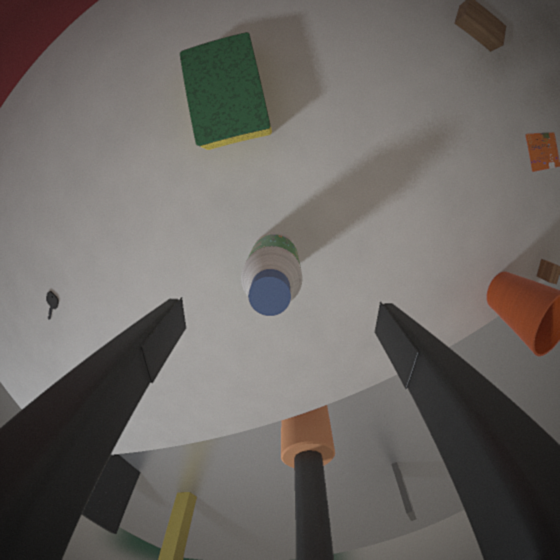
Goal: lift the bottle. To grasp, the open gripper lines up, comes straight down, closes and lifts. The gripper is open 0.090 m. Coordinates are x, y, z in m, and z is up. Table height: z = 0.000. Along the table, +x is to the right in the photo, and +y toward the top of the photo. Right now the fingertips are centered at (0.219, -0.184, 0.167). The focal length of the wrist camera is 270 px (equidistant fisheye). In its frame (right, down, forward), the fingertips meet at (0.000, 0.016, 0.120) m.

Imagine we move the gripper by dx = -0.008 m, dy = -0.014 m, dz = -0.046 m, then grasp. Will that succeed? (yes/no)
no
